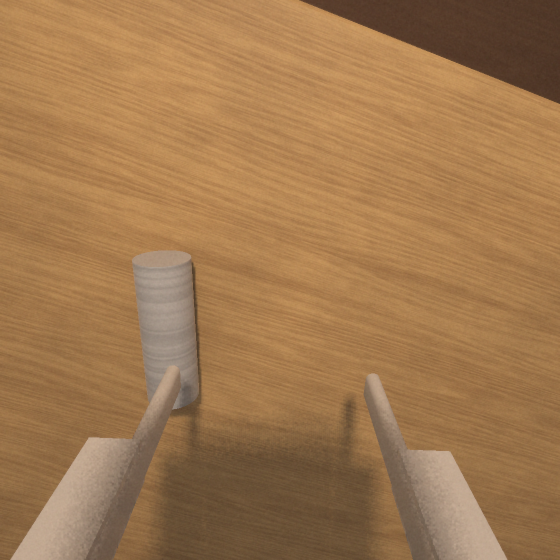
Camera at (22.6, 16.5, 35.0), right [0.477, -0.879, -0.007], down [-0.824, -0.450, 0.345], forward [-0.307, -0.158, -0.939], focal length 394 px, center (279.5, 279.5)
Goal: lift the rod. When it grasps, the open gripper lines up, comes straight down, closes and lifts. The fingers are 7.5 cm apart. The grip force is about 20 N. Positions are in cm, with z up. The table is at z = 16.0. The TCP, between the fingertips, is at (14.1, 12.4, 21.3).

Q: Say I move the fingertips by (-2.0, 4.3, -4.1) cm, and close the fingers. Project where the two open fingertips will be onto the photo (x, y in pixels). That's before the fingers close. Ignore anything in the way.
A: (106, 324) and (254, 330)

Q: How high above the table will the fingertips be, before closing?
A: 1.1 cm

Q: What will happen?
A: It's held firmly, and lifts cleanly.
